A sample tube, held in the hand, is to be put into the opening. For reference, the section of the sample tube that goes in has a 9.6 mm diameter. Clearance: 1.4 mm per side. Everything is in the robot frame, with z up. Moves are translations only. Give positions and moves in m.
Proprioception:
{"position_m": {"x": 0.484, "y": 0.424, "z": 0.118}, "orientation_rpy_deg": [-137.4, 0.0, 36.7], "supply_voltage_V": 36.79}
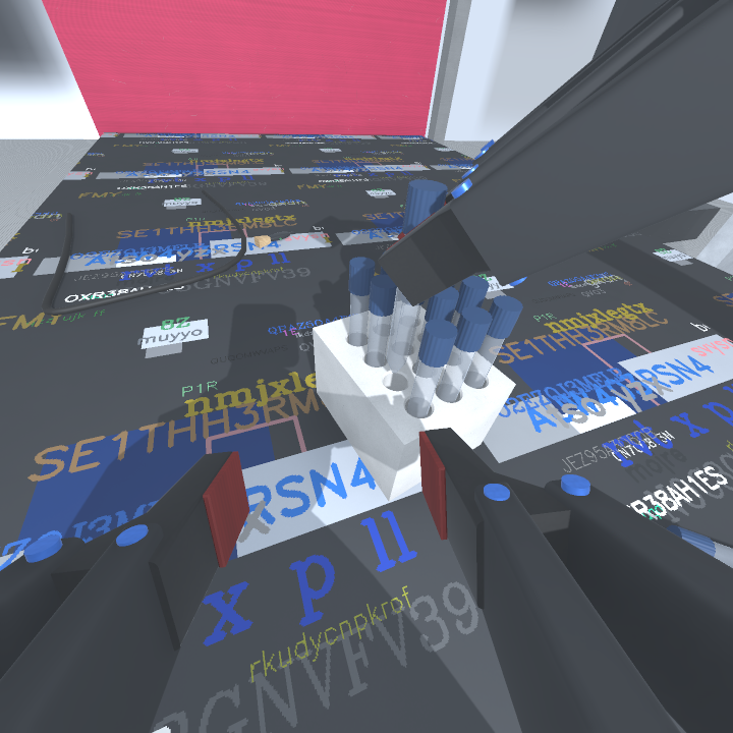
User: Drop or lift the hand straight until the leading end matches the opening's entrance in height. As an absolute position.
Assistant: {"x": 0.484, "y": 0.424, "z": 0.112}
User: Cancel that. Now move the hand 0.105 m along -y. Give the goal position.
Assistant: {"x": 0.484, "y": 0.319, "z": 0.118}
